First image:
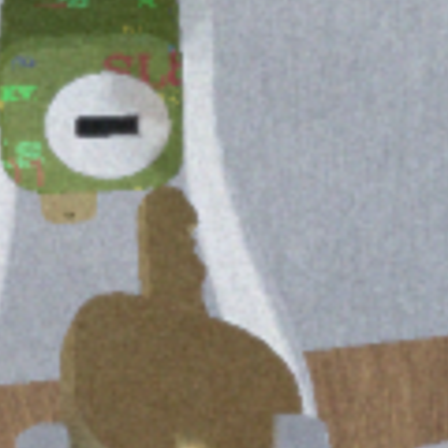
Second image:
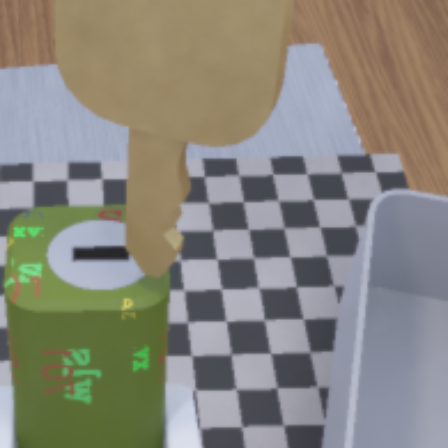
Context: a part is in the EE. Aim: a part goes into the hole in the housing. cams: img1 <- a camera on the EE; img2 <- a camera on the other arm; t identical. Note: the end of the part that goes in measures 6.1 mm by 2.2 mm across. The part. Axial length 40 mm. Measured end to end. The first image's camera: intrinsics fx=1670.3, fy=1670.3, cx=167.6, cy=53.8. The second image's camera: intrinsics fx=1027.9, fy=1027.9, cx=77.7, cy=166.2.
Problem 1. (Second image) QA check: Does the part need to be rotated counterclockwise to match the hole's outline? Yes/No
Yes
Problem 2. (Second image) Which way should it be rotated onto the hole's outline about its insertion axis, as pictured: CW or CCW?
CCW
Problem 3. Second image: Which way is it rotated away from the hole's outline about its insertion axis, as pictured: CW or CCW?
CW
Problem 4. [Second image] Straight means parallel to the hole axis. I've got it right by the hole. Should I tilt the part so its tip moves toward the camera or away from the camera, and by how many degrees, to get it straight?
Tip toward the camera, 2°
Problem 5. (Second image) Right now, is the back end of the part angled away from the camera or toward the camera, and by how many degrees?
Toward the camera, 2 degrees
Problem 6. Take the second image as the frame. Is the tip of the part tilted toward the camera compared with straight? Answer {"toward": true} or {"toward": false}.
{"toward": false}
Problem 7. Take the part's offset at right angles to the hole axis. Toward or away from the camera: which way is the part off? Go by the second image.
Toward the camera
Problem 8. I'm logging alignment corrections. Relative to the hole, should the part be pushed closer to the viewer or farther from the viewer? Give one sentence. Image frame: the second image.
It should be pushed farther from the viewer.
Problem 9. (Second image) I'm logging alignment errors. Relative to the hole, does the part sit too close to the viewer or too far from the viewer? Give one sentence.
It sits too close to the viewer.
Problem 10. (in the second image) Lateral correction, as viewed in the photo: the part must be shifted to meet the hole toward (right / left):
Left
